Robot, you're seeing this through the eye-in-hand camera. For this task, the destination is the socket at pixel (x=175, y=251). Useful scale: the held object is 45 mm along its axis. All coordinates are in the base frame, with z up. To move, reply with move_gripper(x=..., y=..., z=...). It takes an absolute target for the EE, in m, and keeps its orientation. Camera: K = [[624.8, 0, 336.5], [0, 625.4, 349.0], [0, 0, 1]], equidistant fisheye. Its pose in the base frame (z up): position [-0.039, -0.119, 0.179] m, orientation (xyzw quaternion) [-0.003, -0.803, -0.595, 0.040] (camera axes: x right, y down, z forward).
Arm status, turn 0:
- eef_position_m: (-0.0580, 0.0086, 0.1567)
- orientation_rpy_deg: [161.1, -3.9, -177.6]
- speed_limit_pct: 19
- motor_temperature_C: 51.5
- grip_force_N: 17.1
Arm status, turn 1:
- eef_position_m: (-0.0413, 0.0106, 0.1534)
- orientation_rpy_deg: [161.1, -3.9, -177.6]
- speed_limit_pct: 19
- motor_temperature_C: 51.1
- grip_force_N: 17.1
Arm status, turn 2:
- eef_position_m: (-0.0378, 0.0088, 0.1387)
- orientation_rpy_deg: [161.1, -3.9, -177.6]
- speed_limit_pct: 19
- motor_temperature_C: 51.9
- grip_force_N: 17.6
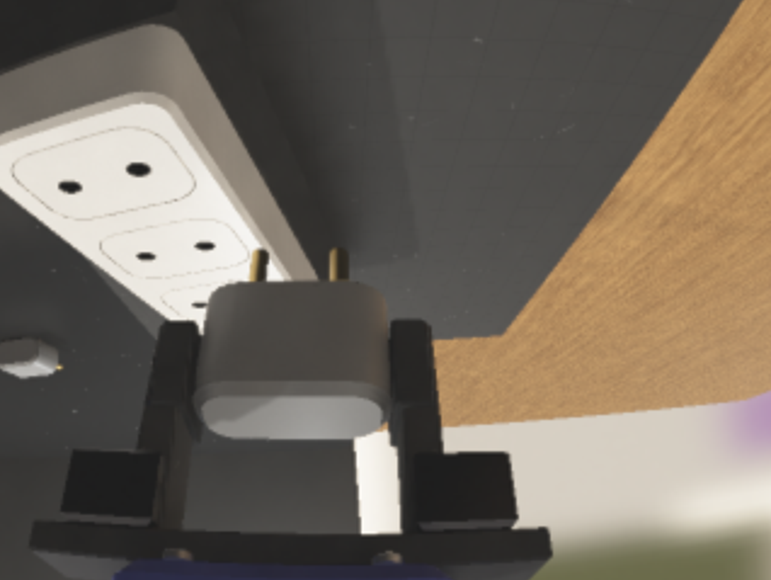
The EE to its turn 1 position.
move_gripper(x=-0.0413, y=0.0106, z=0.1534)

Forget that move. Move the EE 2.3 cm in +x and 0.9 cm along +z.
move_gripper(x=-0.0148, y=0.0088, z=0.1477)
